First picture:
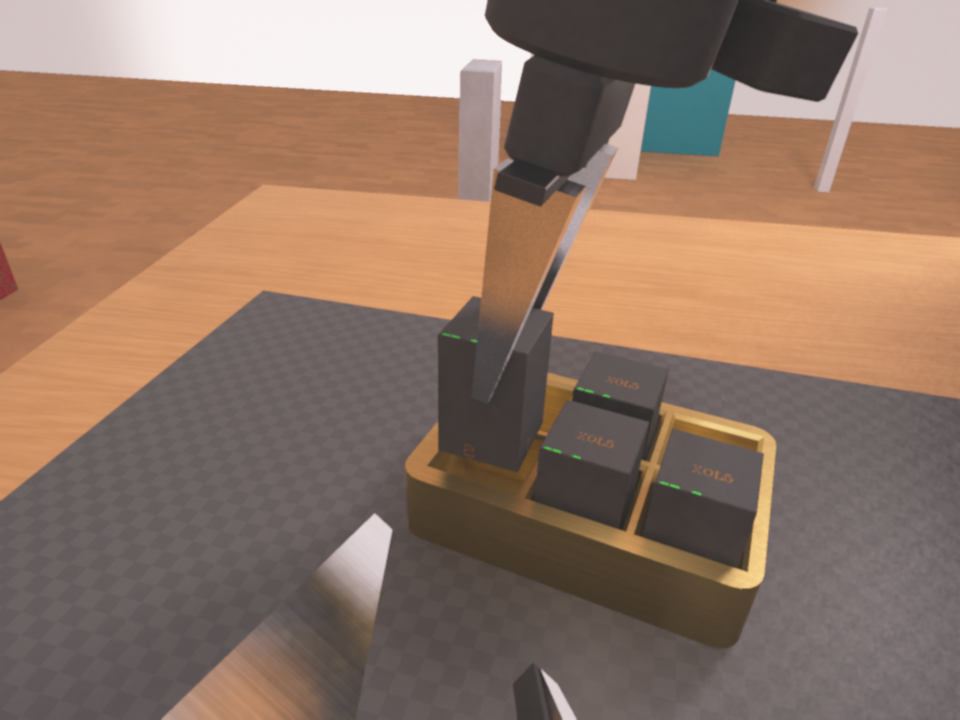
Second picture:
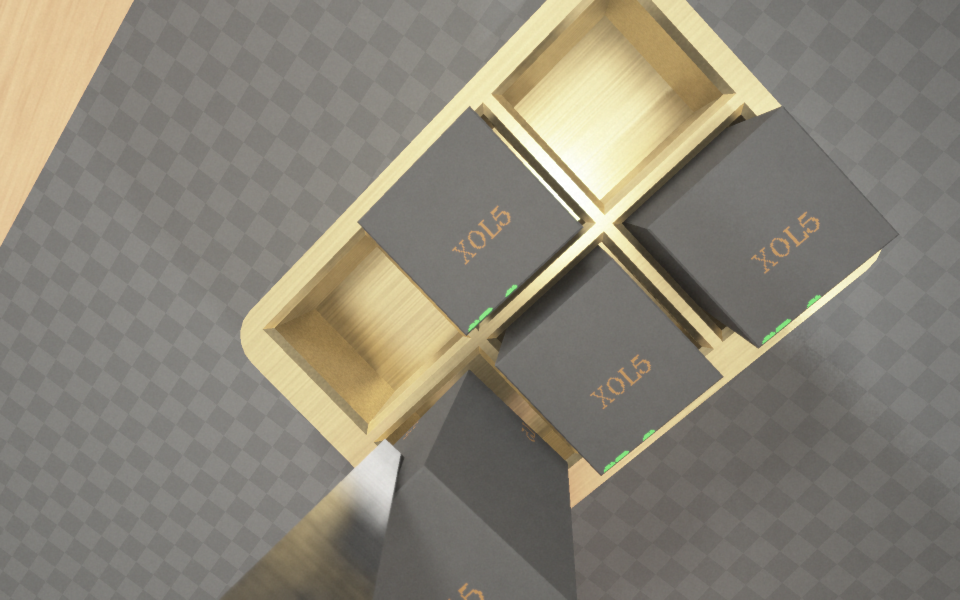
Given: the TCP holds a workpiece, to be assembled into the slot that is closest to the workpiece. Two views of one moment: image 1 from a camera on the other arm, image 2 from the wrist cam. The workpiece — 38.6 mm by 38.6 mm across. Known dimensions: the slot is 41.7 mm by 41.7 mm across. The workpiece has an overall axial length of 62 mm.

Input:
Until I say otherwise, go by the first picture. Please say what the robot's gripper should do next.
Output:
Turn the workpiece 3° clockwise, as seen from its rear end. Then slide it straight in.
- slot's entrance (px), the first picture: (490, 451)
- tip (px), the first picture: (491, 437)
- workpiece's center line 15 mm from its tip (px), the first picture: (493, 411)
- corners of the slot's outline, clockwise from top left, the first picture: (469, 416), (545, 438), (515, 492), (432, 464)
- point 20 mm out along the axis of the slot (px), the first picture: (492, 418)
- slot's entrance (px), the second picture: (476, 449)
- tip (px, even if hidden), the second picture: (472, 459)
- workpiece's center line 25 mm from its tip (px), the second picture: (459, 503)
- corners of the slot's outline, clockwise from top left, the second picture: (382, 442), (478, 355), (574, 455), (475, 537)
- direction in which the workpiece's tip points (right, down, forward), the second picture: [0.11, -0.17, 0.98]
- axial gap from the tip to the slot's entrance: 8.4 mm
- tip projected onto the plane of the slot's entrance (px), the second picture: (475, 447)
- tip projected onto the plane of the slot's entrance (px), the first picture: (491, 450)
